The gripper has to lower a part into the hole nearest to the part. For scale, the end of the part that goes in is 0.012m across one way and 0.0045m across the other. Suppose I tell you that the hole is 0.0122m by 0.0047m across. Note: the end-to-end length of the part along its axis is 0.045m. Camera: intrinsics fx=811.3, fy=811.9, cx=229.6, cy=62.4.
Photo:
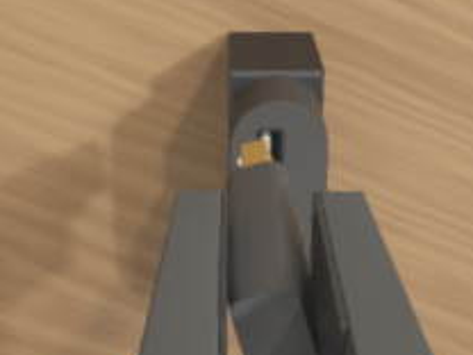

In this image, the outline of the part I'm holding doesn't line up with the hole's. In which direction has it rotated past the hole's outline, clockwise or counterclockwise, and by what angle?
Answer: Counterclockwise, 16°.
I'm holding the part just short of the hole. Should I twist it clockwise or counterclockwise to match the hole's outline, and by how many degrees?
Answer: Clockwise, 16 degrees.
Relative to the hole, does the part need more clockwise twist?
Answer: Yes.
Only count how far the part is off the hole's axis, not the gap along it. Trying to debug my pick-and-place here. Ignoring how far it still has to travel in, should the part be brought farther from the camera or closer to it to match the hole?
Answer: Farther
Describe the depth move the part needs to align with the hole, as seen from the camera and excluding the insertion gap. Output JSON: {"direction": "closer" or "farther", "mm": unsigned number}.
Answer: {"direction": "farther", "mm": 4.0}
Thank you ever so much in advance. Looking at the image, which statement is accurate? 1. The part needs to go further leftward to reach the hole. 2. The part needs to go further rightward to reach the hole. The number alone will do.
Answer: 2
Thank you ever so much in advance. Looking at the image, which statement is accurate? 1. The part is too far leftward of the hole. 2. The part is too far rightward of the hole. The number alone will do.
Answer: 1
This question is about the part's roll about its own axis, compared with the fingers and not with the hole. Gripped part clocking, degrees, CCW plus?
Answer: +16°
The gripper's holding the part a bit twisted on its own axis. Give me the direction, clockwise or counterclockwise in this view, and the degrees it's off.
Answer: Counterclockwise, 16°
